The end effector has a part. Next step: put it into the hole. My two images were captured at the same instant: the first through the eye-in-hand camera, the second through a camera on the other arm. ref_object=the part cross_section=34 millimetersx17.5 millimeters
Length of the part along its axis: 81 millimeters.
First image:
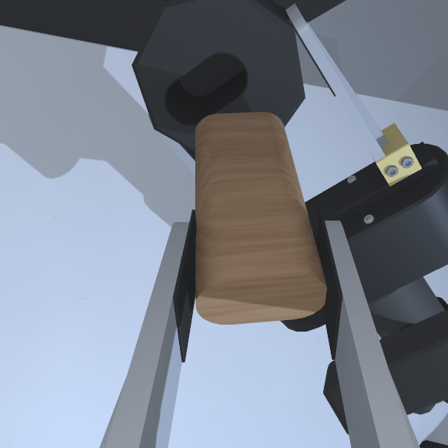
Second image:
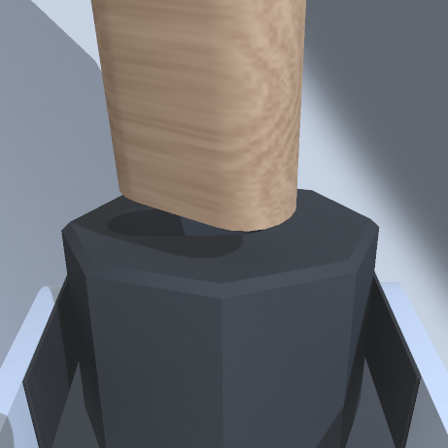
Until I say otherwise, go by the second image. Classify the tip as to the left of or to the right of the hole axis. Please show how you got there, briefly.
Tip at (204, 192), hole at (190, 219)
Gap along the axis ≈ 11.1 mm
Pushed straight in, it lands at (205, 251)
Its miss has a component of 14.9 px to the right
Scale that way ≈ 5.07 px/mm
Offset = 14.9 / 5.07 = 2.9 mm
=> Right
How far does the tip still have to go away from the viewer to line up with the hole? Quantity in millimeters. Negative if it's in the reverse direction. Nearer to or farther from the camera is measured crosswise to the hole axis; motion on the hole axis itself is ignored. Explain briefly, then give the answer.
The second image: tip at (204, 192), hole at (190, 219)
The first image: tip at (240, 133), hole at (205, 91)
Let g be the gap along the axis, d the offset away from the second image's camera, and s the offset to the right in the second image
s ≈ 2.9 mm
In the second image it looks 4.6 mm out along the axis: 0.95 g + 0.32 d = 4.6
In the first image it looks 16.9 mm across the axis (right is positive): -0.84 d + 0.55 s = 16.9
Solving: g = 11.0 mm, d = -18.2 mm
=> 18.2
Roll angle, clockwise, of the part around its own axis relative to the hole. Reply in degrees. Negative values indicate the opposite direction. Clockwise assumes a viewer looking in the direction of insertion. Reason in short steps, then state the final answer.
Across its tip, its midline runs from (131, 171) to (288, 217)
Matched to the hole, that would run from (109, 195) to (300, 189)
So it's rolled about 34° clockwise
=> 34
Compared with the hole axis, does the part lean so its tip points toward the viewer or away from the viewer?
Away
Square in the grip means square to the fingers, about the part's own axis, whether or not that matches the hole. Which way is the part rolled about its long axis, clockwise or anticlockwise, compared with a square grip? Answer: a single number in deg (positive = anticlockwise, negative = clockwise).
0
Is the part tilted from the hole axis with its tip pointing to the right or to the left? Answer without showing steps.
Right
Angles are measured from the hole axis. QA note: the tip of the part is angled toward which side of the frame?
Right
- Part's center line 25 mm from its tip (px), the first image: (245, 172)
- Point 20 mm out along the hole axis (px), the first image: (200, 107)
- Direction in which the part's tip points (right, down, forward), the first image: [-0.11, -0.68, 0.73]
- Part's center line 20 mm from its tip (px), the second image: (198, 77)
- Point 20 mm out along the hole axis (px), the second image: (186, 122)
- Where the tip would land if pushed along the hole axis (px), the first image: (240, 123)
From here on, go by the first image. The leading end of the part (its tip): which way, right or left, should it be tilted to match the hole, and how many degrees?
Right, 7°
